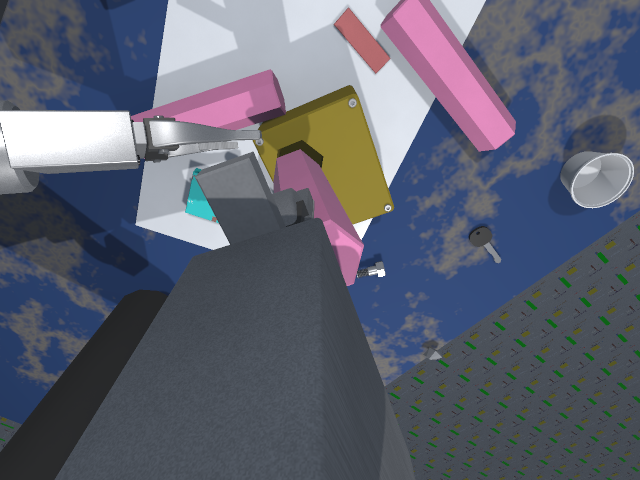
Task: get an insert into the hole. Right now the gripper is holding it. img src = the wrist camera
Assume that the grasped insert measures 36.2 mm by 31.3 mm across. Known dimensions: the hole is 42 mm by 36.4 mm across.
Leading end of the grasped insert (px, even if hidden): [296, 173]
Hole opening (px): [299, 165]
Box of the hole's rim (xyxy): [275, 141, 322, 188]
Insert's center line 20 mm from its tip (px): [298, 180]
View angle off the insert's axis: 15.4°
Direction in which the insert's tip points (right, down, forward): [-0.14, -0.43, 0.89]
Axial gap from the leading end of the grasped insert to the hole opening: 25 mm
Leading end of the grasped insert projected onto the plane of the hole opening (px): [298, 162]
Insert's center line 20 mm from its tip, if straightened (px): [294, 183]
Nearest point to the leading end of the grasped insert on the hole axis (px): [297, 176]

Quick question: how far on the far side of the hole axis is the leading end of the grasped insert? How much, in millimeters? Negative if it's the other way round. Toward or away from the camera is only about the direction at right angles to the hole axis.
-2

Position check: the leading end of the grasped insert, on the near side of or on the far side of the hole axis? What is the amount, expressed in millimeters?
2 mm to the near side

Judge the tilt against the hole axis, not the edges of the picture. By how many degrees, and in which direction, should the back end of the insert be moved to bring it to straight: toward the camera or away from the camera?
6.3°, away from the camera

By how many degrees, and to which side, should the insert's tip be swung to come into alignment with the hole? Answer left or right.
7.1 degrees, right

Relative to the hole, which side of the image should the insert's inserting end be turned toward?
Right

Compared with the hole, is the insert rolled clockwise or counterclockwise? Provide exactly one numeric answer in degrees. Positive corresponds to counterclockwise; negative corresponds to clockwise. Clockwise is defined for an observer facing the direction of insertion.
-3.1

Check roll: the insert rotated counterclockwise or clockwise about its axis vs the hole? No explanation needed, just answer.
Clockwise
